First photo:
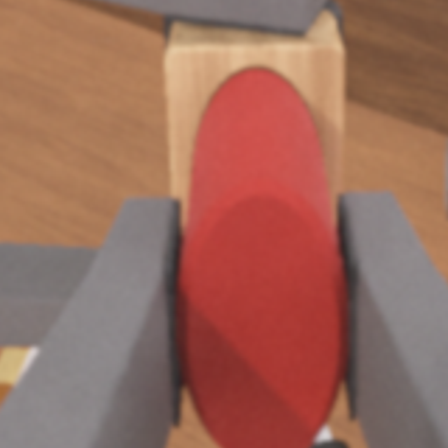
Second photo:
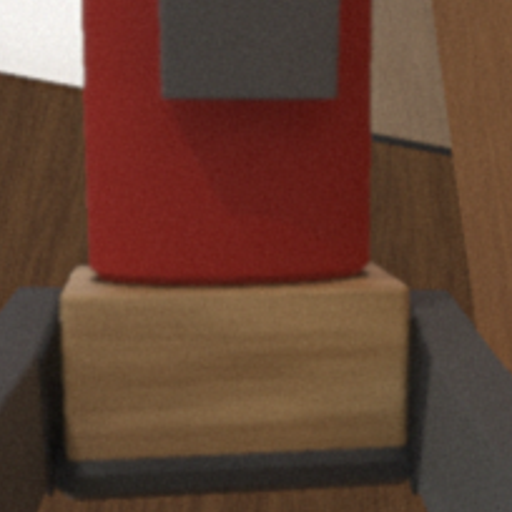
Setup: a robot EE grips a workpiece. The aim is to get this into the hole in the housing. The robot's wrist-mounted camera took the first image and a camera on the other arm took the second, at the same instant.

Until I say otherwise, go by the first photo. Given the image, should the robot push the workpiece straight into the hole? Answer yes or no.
Yes. It's lined up and straight, so push it straight in.
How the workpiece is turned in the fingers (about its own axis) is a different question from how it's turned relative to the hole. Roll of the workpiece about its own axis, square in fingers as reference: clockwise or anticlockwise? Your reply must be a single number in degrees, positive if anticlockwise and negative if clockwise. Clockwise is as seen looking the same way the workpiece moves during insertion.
0
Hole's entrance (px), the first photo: (258, 189)
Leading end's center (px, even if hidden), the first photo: (258, 189)
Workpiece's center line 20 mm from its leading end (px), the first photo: (260, 252)
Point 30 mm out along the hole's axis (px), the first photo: (261, 290)
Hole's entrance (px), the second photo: (231, 275)
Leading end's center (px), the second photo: (231, 274)
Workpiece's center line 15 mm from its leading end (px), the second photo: (230, 153)
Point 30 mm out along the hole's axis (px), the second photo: (229, 28)
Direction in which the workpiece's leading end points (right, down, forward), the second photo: [0.00, 0.99, 0.17]
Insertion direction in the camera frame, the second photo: [0.00, 0.99, 0.17]
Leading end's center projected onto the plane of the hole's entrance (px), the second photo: (231, 275)
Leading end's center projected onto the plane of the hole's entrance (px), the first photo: (258, 189)
